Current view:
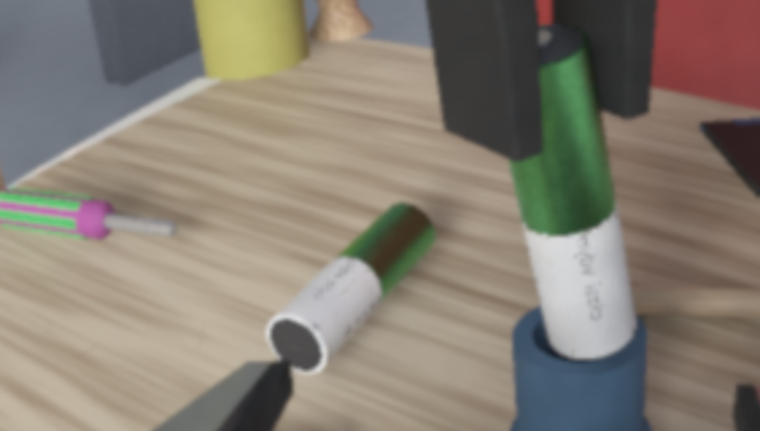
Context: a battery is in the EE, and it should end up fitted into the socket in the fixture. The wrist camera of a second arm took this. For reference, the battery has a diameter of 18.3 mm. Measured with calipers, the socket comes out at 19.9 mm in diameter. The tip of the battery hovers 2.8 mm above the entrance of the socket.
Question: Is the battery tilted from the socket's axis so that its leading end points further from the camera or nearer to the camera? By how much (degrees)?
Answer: 6.4° further
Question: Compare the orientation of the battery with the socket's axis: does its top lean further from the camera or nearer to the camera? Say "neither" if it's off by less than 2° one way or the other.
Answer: nearer
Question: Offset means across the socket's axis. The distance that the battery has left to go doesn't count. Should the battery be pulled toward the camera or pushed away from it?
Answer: pushed
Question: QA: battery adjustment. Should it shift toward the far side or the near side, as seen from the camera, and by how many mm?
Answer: Far side, 2.5 mm
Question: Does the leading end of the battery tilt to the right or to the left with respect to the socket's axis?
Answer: right
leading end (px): (592, 329)
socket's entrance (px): (579, 334)
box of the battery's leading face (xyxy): [549, 301, 635, 359]
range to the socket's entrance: 21.4 cm
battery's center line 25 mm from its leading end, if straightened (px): (591, 223)
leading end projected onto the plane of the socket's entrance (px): (592, 341)
